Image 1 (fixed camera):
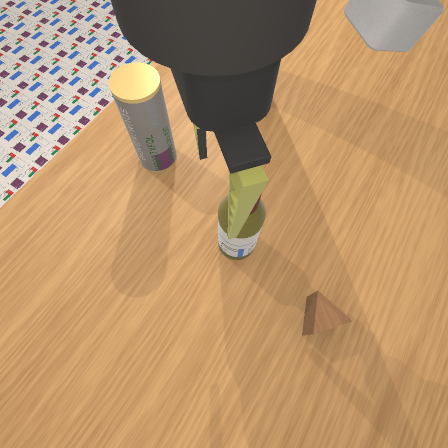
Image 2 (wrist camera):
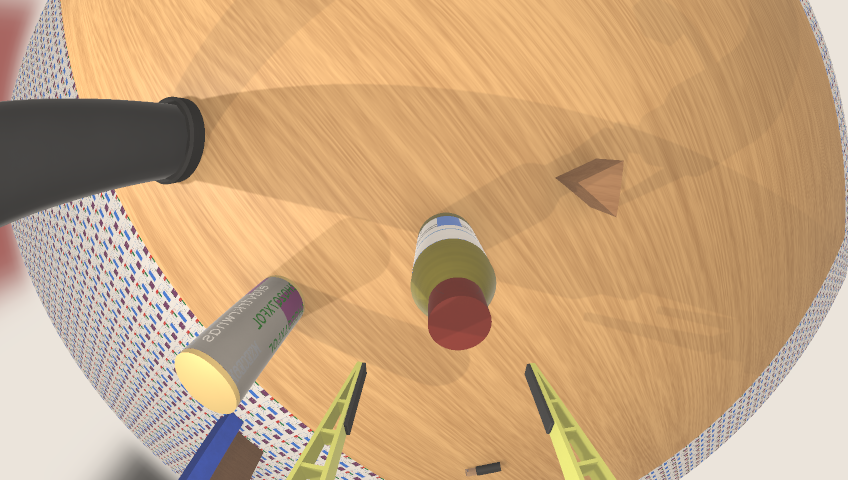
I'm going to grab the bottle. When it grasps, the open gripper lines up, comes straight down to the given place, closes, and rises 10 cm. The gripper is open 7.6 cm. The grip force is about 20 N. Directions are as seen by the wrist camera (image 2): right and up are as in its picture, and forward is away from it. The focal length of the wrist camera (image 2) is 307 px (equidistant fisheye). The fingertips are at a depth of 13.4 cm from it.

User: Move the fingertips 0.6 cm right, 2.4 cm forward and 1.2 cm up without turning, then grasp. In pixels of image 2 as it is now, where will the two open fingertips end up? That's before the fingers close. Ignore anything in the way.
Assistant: (383, 330) and (522, 331)

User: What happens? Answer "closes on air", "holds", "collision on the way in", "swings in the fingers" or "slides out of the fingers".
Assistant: closes on air

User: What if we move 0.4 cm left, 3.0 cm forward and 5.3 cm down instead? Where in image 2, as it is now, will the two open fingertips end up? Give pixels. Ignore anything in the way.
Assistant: (373, 424) and (496, 425)

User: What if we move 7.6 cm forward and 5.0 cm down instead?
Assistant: (387, 386) and (488, 388)

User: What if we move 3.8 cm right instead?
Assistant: (446, 369) and (591, 360)

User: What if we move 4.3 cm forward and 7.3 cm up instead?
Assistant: (377, 218) and (506, 221)

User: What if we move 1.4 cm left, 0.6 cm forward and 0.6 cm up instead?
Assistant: (341, 349) and (496, 354)

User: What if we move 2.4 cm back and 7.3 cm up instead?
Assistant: (350, 204) and (552, 209)

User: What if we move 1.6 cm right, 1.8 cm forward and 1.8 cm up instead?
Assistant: (401, 323) and (544, 323)

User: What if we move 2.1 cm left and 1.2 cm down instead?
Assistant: (325, 386) and (481, 393)
